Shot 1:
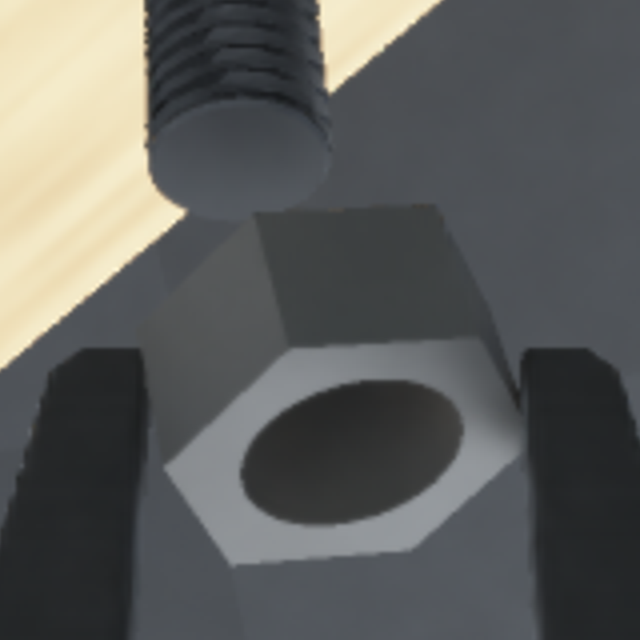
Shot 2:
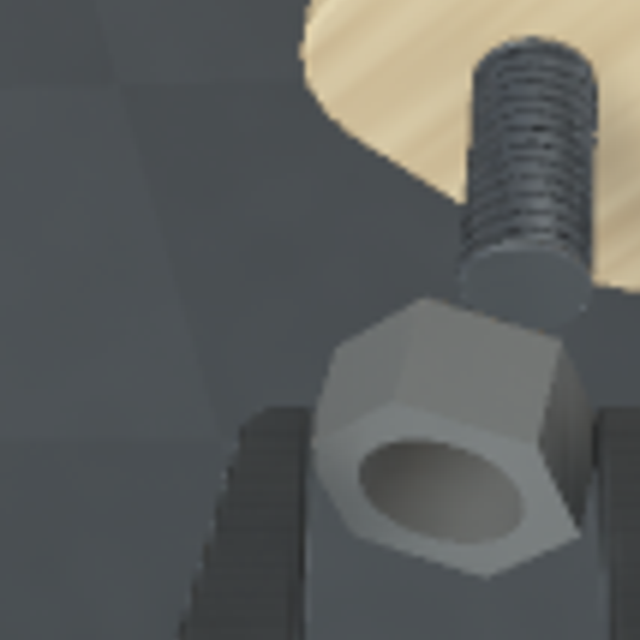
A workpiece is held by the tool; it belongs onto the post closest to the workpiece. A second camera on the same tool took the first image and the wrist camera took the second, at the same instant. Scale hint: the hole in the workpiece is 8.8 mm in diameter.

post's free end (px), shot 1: (239, 164)
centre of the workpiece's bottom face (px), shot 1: (314, 312)
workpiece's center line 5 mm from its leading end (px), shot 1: (342, 415)
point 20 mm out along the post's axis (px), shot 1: (260, 594)
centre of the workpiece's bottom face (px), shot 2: (470, 383)
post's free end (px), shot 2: (525, 289)
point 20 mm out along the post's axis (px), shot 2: (509, 613)
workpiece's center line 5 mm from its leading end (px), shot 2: (449, 462)
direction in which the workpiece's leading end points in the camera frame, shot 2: [0.22, -0.61, 0.76]
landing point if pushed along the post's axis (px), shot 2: (477, 278)
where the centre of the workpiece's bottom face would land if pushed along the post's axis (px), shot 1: (303, 173)
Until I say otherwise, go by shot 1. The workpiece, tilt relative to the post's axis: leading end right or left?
left
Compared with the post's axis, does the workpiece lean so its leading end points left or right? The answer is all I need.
left
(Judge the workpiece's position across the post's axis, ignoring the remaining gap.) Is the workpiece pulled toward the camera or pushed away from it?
pushed
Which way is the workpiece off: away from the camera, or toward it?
away
